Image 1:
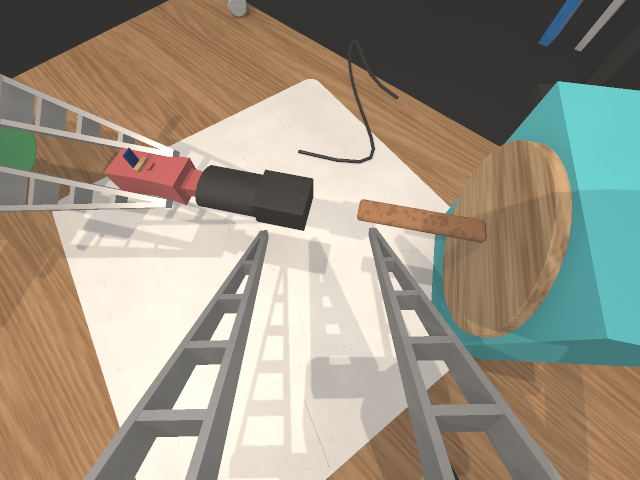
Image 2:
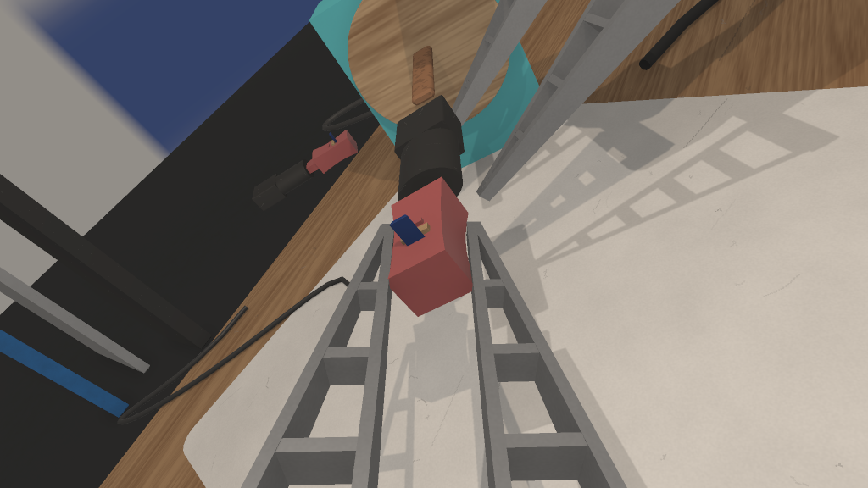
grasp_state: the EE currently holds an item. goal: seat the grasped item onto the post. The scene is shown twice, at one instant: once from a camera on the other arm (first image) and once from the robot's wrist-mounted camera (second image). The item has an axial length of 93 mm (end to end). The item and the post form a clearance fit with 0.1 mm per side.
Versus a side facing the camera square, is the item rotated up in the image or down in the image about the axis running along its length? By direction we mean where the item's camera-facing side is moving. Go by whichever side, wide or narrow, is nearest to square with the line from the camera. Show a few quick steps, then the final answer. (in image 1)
Across its leading end, its midline runs from (303, 224) to (313, 187)
Square to the camera, that would run from (304, 227) to (313, 182)
So it's rolled about 33° up in the image
Final answer: up
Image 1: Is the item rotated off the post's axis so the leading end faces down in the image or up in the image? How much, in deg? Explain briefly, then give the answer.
Leading end at (308, 205)
50 mm back along its center line: (207, 185)
If it were straight, that would be at (209, 187)
The difference has a component of 1.2 px up in the image
At about 2.08 px/mm, that's 1.2 / 2.08 = 0.6 mm
Its tail end leans asin(0.6 / 50) = 1° that way, so its leading end points down in the image
Final answer: down, 1°
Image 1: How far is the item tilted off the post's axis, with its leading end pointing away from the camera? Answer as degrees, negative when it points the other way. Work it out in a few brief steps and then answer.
If it were straight, the item would be seen about 100° from end-on
It's seen about 98° from end-on
Its tail end leans 100 - 98 = 2° toward the camera, so its leading end points away from the camera
Final answer: +2
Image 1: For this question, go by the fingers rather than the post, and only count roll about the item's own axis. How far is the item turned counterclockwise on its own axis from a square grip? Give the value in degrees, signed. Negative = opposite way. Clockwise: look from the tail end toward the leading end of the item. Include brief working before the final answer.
Across its leading end, its midline runs from (303, 224) to (313, 187)
Square in the fingers, that would run from (304, 227) to (313, 182)
So it's rolled about 32° counterclockwise
Final answer: +32
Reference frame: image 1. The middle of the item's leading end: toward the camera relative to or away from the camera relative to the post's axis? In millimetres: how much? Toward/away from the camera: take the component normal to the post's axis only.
away, 0.2 mm
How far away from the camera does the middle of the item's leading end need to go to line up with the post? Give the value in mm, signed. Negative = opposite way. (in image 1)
-0.2
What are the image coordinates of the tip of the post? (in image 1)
(358, 209)
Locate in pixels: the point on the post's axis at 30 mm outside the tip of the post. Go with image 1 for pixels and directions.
(295, 197)
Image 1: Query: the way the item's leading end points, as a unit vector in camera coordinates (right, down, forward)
[0.98, 0.20, -0.07]
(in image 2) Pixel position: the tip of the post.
(423, 98)
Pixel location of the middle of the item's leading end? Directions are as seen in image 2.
(429, 123)
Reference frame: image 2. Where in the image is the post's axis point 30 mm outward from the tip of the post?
(423, 131)
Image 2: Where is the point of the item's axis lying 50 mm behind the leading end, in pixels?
(429, 191)
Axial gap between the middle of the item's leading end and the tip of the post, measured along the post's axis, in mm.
23.0 mm
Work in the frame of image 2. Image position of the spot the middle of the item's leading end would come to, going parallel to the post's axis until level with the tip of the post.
(428, 98)
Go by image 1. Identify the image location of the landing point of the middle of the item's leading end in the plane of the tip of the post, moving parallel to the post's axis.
(357, 213)
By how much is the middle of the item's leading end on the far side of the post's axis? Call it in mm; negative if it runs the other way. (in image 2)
+0.2
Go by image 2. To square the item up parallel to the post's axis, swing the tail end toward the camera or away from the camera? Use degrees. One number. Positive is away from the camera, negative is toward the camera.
+2
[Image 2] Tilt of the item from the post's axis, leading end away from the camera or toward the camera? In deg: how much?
away, 2°
